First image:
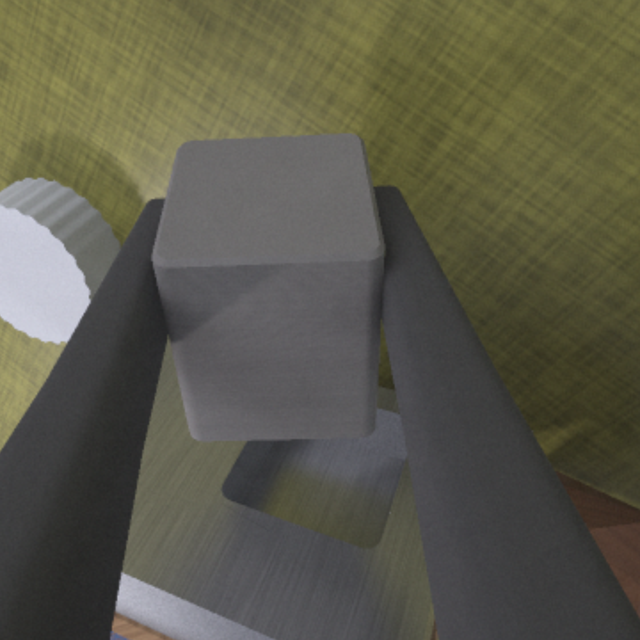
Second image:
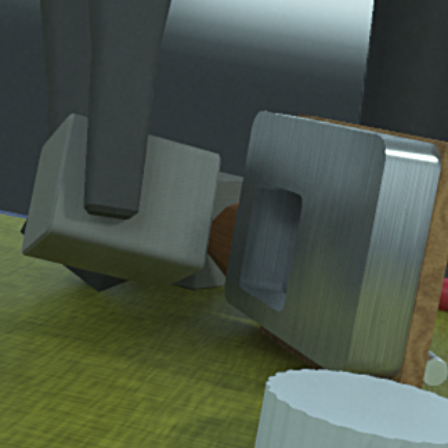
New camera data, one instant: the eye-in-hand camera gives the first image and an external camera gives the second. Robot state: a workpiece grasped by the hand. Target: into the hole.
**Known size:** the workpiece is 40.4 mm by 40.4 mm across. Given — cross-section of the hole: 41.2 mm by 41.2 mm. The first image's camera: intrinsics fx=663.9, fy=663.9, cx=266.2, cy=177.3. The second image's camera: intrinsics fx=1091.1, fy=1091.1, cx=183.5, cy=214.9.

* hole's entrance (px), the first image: [322, 455]
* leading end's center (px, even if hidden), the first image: [282, 365]
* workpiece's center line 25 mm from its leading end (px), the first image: [276, 290]
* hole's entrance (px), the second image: [269, 243]
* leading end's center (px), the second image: [191, 223]
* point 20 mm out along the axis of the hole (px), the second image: [217, 237]
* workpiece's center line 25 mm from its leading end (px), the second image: [122, 205]
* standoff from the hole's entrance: 33 mm
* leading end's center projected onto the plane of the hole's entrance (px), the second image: [279, 234]
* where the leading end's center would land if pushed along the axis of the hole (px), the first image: [289, 461]

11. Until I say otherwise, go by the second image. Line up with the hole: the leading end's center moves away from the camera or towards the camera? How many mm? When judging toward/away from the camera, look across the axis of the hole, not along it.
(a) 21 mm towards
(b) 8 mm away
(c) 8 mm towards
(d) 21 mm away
b

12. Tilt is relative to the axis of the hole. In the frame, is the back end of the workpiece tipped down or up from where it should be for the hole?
up

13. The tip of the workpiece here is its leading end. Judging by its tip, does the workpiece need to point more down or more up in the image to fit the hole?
up

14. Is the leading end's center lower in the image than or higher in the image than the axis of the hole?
higher

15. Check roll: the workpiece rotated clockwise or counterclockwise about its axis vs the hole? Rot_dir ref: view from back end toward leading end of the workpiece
counterclockwise

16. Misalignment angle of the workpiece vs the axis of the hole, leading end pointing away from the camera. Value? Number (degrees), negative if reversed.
-2

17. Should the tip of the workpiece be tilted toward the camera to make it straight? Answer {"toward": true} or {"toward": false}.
{"toward": false}
